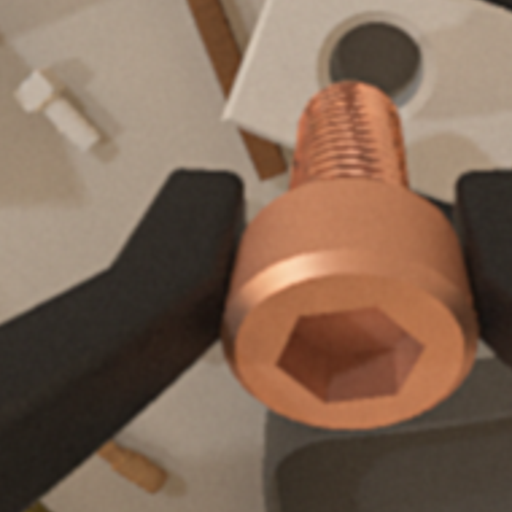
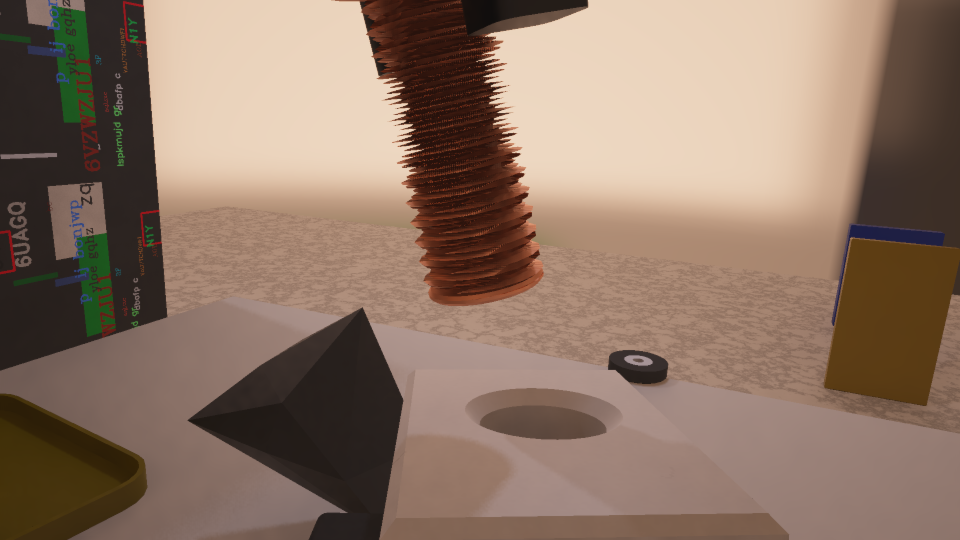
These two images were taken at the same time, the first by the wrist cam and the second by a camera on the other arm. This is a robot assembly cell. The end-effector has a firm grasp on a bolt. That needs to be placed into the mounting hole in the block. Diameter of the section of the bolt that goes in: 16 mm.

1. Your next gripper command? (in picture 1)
Swing the bolt's tail end 3° left and 15° up in the image, pivoting on its tip. Move the bolt 3.7 mm right and 7.0 mm up in the image. Then slide it straight in.
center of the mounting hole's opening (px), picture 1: [376, 69]
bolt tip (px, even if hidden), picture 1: [349, 125]
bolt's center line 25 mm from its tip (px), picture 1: [349, 208]
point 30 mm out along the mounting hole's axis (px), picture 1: [371, 95]
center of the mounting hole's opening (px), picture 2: [543, 410]
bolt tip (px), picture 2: [486, 286]
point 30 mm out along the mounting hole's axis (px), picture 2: [550, 184]
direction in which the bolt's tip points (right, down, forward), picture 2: [0.20, 0.95, 0.25]
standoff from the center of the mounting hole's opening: 16.6 mm
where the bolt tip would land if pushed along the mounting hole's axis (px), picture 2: [484, 408]
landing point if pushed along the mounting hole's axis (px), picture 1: [354, 108]
